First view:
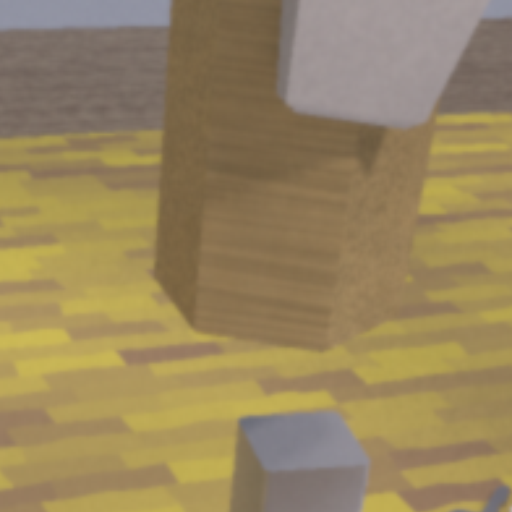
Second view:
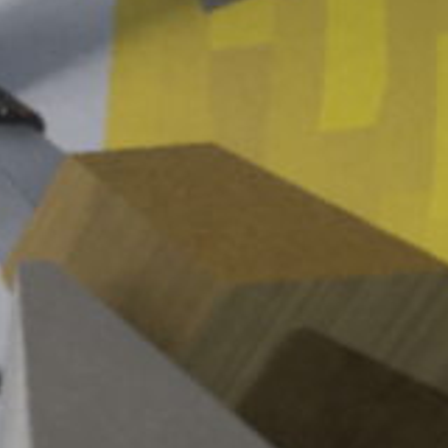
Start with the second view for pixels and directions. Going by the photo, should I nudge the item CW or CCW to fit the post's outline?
Nudge it 24° CCW.

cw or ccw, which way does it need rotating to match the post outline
ccw

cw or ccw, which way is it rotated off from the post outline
cw

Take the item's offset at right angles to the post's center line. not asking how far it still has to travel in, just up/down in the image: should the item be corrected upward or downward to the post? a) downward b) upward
a

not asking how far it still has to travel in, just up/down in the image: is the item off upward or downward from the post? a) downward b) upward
b

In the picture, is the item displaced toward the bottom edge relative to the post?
No
